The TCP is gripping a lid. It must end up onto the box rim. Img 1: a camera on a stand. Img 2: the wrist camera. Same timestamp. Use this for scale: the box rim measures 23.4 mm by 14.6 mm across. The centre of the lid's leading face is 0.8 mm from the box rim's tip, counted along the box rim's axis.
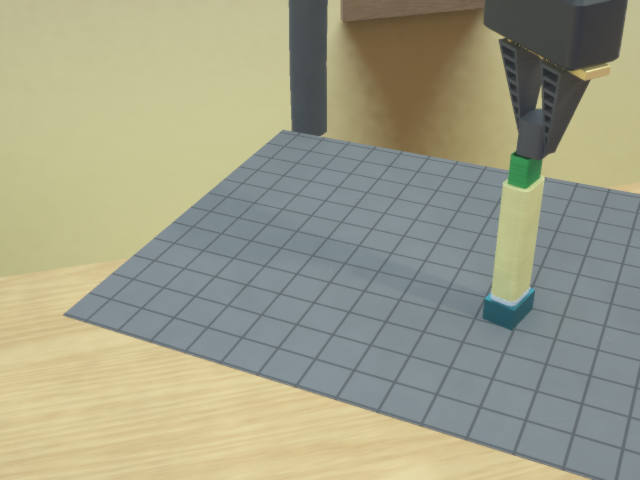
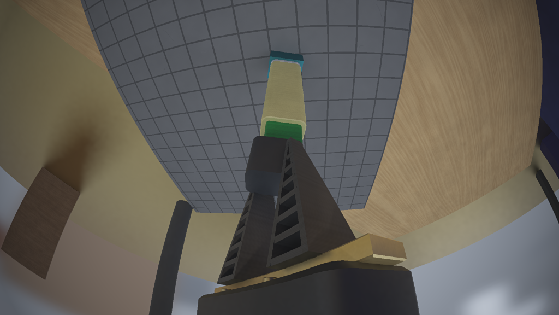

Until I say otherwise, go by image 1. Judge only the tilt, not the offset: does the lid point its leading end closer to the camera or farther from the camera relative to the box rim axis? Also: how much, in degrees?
Closer, 2.4°

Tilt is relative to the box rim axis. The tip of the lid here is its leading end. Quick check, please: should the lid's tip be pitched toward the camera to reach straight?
No

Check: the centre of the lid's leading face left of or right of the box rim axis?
Right

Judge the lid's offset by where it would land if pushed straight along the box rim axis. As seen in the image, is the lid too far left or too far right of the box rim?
Too far right

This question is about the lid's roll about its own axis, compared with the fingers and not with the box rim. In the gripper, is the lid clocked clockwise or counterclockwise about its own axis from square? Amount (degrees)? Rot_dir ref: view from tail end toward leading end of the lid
Counterclockwise, 29.4°
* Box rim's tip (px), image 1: (527, 151)
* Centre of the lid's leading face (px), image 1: (535, 150)
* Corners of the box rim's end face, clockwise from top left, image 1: (509, 155), (525, 143), (545, 148), (529, 160)
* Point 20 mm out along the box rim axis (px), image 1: (530, 124)
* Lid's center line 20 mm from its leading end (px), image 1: (539, 123)
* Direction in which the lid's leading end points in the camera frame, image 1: [-0.01, 0.86, 0.50]
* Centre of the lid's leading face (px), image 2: (277, 150)
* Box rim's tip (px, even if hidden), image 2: (281, 155)
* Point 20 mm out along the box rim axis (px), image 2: (280, 182)
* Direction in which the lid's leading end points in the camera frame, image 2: [0.08, -0.72, 0.69]
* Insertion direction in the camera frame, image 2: [0.03, -0.73, 0.68]
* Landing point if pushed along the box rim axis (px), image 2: (277, 149)
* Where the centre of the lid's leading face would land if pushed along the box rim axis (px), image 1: (535, 151)

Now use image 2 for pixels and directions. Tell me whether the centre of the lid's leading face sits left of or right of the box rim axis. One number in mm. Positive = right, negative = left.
-2.7

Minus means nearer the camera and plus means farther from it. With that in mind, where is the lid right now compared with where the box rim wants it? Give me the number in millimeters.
-4.6 mm
